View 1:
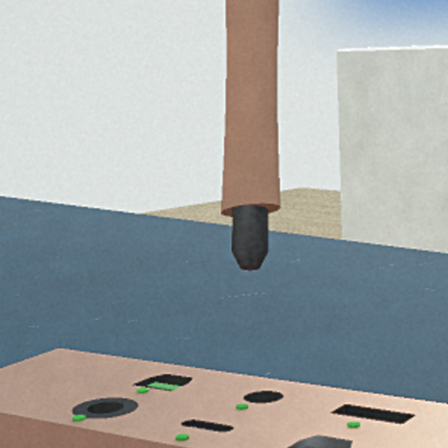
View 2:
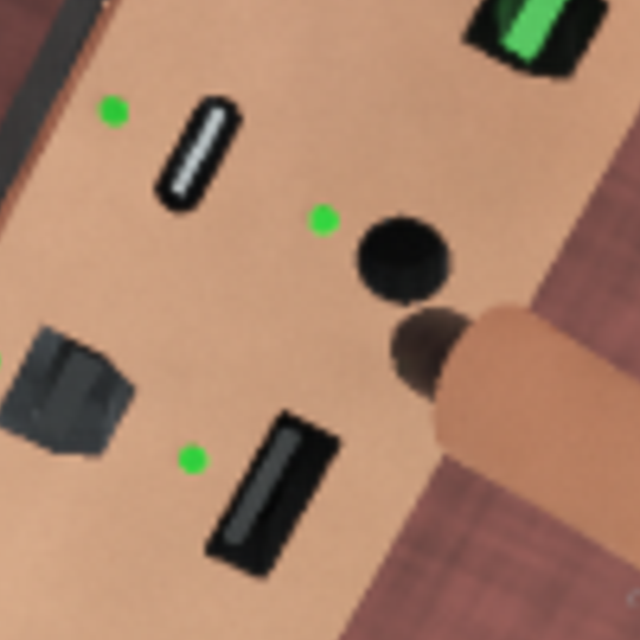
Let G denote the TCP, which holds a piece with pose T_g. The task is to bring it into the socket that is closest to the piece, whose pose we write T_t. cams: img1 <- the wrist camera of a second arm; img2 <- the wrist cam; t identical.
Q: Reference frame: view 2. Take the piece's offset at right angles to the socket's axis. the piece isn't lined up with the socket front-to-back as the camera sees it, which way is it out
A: forward, toward the camera
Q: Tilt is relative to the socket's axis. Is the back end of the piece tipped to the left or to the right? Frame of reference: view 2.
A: right
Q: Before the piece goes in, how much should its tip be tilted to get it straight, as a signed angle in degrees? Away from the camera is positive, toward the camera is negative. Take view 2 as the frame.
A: +3°
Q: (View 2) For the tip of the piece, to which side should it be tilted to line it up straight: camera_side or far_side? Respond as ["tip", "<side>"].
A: ["tip", "far_side"]
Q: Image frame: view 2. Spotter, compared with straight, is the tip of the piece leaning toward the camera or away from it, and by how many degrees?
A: Toward the camera, 3°
